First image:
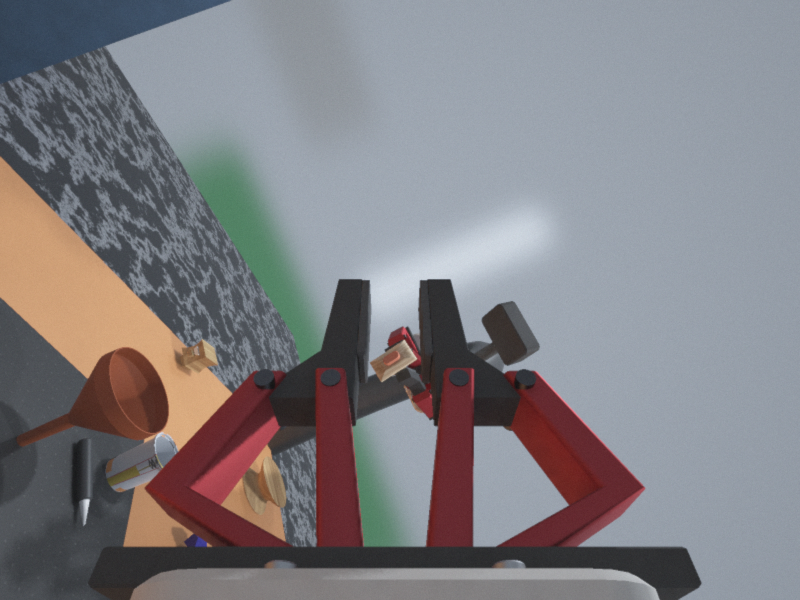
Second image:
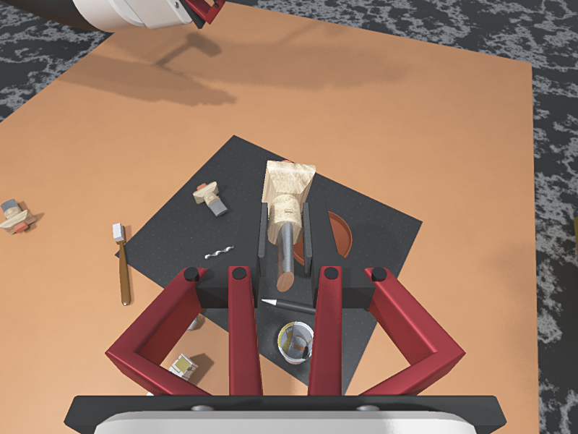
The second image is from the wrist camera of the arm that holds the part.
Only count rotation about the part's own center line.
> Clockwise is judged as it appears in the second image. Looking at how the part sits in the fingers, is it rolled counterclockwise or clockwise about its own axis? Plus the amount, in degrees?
clockwise, 8.5°
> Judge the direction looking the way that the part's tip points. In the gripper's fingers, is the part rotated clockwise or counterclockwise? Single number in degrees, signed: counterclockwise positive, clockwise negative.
-8.5
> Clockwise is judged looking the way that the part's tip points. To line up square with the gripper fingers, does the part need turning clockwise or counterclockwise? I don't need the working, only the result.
counterclockwise
